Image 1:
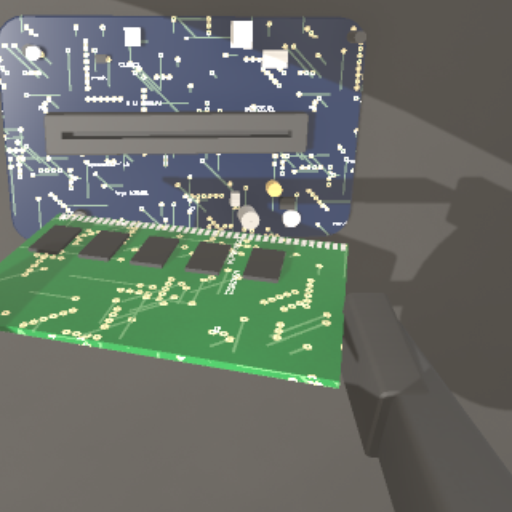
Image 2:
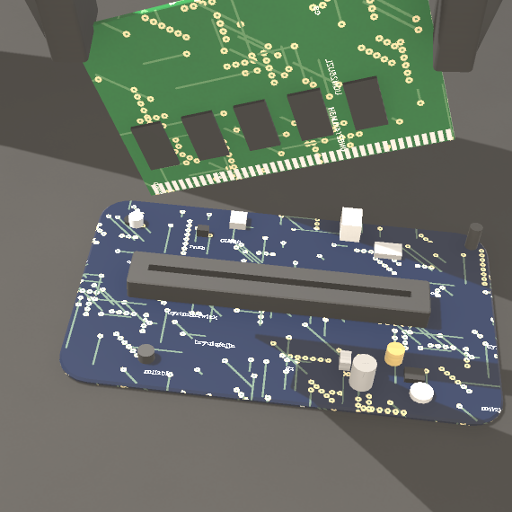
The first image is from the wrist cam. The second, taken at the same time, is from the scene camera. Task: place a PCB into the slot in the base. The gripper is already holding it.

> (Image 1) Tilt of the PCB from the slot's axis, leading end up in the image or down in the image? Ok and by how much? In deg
6° up
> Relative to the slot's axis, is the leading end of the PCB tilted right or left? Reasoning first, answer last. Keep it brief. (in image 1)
Leading end at (194, 229)
50 mm back along its center line: (130, 331)
If it were straight, that would be at (216, 314)
The difference has a component of 85.2 px left
At about 4.98 px/mm, that's 85.2 / 4.98 = 17.1 mm
Its rear end leans asin(17.1 / 50) = 20° that way, so its leading end points right
Final answer: Right
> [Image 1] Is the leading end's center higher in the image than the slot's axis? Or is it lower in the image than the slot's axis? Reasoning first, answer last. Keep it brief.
Leading end at (194, 229), slot at (178, 134)
Gap along the axis ≈ 57.6 mm
Pushed straight in, it lands at (181, 178)
Its miss has a component of 43.8 px down in the image
Scale that way ≈ 2.65 px/mm
Offset = 43.8 / 2.65 = 16.5 mm
Final answer: Lower
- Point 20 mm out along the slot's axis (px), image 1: (182, 145)
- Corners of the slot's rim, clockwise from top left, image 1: (63, 131), (289, 130), (289, 137), (64, 139)
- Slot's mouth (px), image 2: (279, 280)
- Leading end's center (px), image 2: (296, 167)
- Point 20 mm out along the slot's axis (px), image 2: (284, 233)
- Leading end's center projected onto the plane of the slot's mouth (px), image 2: (278, 317)
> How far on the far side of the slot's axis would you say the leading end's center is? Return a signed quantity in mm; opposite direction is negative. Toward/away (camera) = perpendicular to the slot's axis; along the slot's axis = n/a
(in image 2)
-16.5
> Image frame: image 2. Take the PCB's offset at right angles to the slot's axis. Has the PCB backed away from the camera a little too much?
No
